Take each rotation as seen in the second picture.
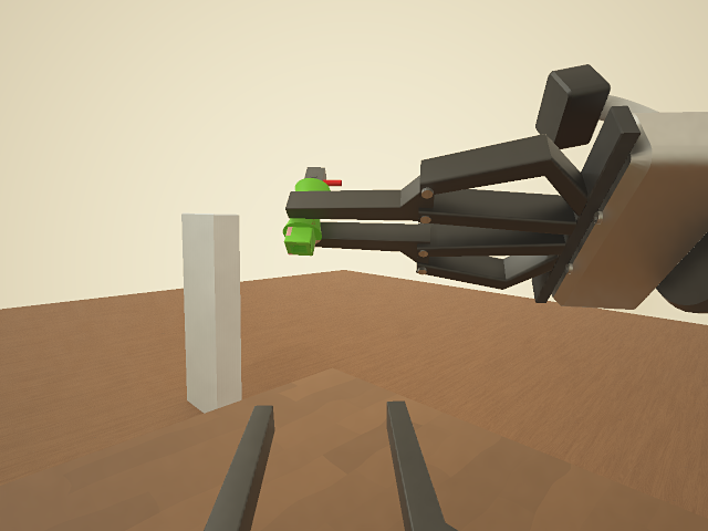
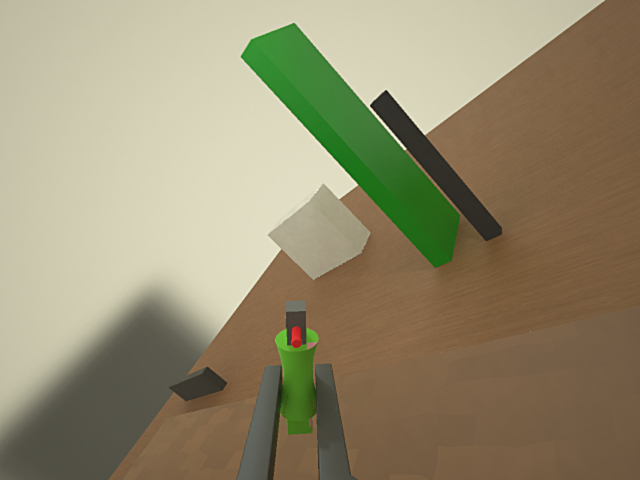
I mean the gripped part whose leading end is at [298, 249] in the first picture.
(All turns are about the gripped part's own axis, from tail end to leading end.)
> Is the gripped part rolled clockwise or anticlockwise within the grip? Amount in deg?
anticlockwise, 2 deg

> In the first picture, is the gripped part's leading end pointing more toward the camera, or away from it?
toward

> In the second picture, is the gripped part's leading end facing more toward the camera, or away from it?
away

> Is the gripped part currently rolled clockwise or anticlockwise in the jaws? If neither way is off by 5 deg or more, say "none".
none
